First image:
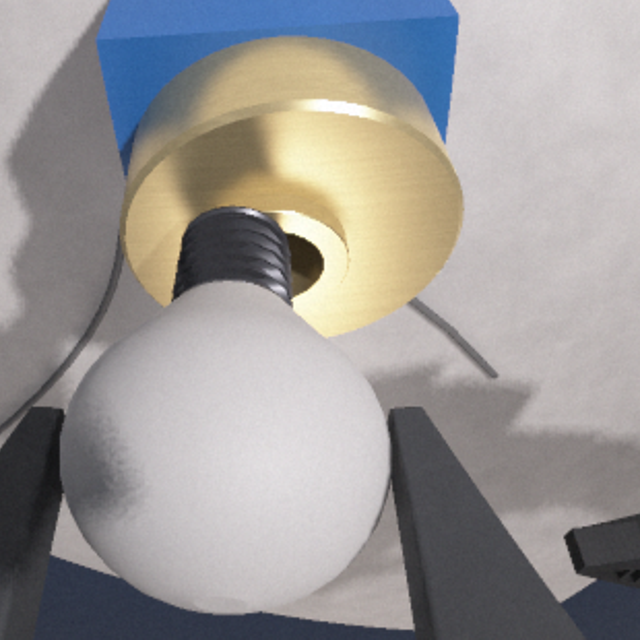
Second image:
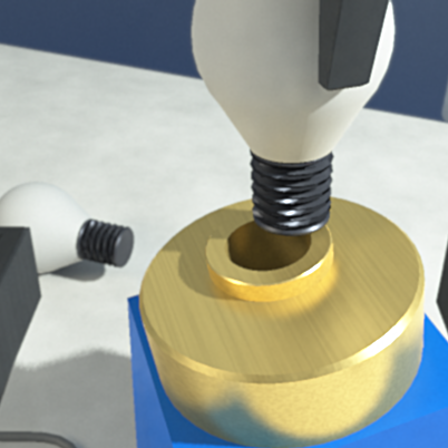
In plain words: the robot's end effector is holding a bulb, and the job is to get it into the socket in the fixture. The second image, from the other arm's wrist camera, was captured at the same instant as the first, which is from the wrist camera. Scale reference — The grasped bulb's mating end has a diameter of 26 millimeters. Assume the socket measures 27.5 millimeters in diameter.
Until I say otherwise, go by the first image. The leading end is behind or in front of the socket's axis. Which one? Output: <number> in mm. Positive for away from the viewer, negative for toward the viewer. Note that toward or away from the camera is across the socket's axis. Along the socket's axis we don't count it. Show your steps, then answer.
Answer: The first image: leading end at [235, 245], socket at [269, 268]
The second image: leading end at [291, 216], socket at [267, 243]
Let g be the gap along the axis, d the offset away from the first image's camera, and s the offset to the right in the first image
s ≈ -7.9 mm
In the first image it looks -6.0 mm out along the axis: 0.75 g + 0.66 d + 0.02 s = -6.0
In the second image it looks 8.7 mm across the axis (right is positive): -0.97 d + 0.22 s = 8.7
Solving: g = 1.7 mm, d = -10.8 mm
Final answer: -10.8
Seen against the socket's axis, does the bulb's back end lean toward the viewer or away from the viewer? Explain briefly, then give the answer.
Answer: If it were straight, the bulb would be seen about 47° from end-on
It's seen about 40° from end-on
Its back end leans 47 - 40 = 7° toward the viewer, so its leading end points away from the viewer
Final answer: toward
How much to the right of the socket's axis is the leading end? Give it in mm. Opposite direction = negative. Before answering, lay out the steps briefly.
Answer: Leading end at [235, 245], socket at [269, 268]
Gap along the axis ≈ 1.6 mm
Pushed straight in, it lands at [235, 240]
Its miss has a component of 32.8 px to the left
Scale that way ≈ 4.14 px/mm
Offset = 32.8 / 4.14 = 7.9 mm
Final answer: -7.9
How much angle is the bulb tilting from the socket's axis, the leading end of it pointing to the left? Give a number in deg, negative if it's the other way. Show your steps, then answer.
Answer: Leading end at [235, 245]
50 mm back along its center line: [227, 420]
If it were straight, that would be at [240, 434]
The difference has a component of 11.8 px to the left
At about 5.55 px/mm, that's 11.8 / 5.55 = 2.1 mm
Its back end leans asin(2.1 / 50) = 2° that way, so its leading end points to the right
Final answer: -2
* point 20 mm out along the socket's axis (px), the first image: [274, 333]
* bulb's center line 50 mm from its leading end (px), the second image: [291, 65]
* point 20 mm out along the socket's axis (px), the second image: [260, 190]
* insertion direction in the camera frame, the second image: [0.12, 0.77, 0.63]
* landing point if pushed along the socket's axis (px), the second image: [291, 220]
